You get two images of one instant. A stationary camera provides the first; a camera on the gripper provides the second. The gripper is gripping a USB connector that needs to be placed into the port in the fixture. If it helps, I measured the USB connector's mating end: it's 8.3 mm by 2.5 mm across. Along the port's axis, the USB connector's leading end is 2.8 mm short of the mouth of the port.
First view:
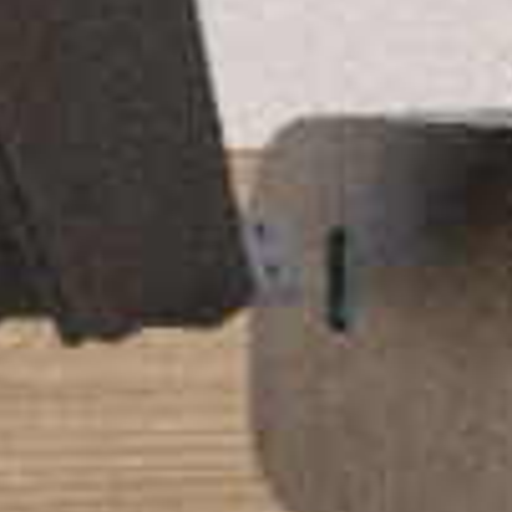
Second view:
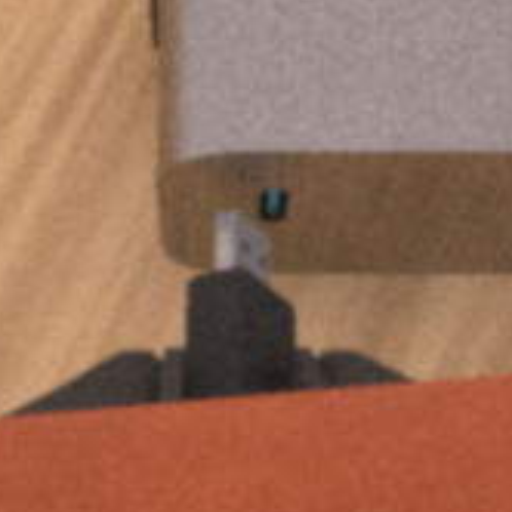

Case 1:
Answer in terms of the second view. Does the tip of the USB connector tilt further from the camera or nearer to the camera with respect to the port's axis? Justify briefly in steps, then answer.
If it were straight, the USB connector would be seen about 69° from end-on
It's seen about 63° from end-on
Its back end leans 69 - 63 = 6° nearer to the camera, so its tip points further from the camera
=> further

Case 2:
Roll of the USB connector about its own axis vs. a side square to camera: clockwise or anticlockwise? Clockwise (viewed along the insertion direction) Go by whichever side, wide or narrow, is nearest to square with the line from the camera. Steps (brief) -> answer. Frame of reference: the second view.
Across its tip, its midline runs from [232, 229] to [254, 224]
Square to the camera, that would run from [230, 226] to [256, 227]
So it's rolled about 30° anticlockwise
=> anticlockwise

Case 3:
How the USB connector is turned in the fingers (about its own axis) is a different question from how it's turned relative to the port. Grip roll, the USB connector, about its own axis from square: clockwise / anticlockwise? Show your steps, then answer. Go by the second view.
Across its tip, its midline runs from [232, 229] to [254, 224]
Square in the fingers, that would run from [230, 226] to [256, 227]
So it's rolled about 31° anticlockwise
=> anticlockwise

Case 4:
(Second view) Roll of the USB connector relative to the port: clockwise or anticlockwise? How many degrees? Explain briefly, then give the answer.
Across its tip, its midline runs from [232, 229] to [254, 224]
Matched to the port, that would run from [230, 226] to [256, 227]
So it's rolled about 31° anticlockwise
=> 31° anticlockwise

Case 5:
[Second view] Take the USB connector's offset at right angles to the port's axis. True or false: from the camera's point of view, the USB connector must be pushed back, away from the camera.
True

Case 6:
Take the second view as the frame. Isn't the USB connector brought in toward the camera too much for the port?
Yes
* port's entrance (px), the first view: [339, 279]
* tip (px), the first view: [288, 259]
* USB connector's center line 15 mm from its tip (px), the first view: [143, 248]
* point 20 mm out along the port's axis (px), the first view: [148, 294]
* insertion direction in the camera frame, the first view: [0.80, -0.05, 0.60]
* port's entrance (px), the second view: [273, 206]
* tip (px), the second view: [243, 226]
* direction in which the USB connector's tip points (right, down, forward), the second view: [0.03, -0.89, 0.46]
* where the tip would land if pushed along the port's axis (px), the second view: [243, 199]
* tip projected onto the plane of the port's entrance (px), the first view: [314, 257]
